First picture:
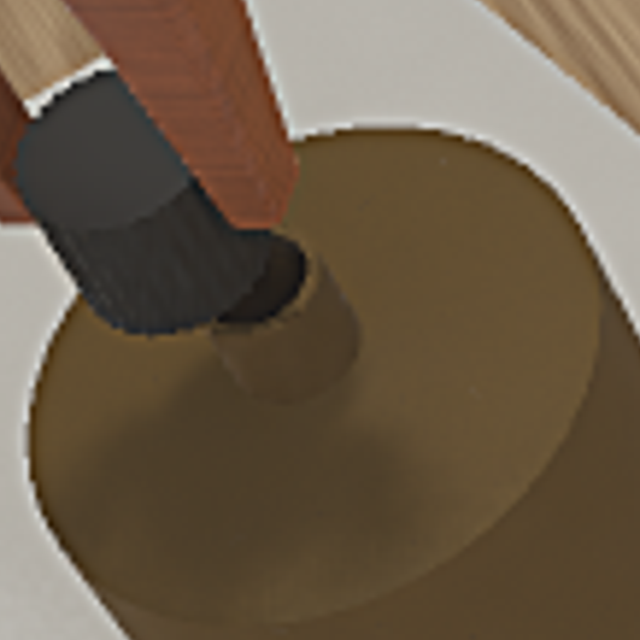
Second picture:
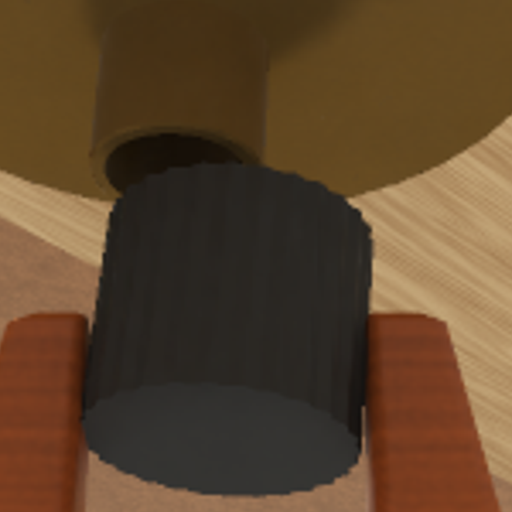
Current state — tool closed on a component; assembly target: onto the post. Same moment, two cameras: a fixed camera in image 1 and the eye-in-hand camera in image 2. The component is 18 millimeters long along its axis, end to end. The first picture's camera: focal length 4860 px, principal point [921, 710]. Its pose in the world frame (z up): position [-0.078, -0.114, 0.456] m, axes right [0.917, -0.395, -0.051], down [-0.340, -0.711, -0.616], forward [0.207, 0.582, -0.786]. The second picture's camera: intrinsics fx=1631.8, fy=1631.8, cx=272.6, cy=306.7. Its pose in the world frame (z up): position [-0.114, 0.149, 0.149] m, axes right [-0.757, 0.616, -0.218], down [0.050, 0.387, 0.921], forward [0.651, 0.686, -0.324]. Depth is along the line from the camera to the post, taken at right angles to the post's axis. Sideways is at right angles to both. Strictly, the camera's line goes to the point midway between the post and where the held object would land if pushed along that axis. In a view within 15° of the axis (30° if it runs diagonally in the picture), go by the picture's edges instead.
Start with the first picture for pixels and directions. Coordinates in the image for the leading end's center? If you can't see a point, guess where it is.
[176, 252]

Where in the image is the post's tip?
[254, 280]

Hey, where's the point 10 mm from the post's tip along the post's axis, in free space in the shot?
[216, 220]

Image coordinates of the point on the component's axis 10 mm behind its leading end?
[141, 193]

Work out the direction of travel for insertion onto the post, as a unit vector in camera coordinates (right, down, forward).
[0.26, 0.52, 0.81]

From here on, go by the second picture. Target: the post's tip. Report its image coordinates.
[176, 173]

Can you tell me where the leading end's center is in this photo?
[240, 235]

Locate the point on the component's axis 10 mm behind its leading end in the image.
[229, 350]

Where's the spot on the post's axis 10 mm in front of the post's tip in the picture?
[168, 283]

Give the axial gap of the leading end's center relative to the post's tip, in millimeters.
6.5

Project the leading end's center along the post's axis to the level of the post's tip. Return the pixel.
[244, 165]

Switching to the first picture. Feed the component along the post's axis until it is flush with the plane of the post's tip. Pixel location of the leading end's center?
[201, 291]

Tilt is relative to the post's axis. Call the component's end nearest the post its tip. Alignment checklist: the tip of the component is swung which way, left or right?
left

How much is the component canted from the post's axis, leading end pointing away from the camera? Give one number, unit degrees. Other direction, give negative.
2
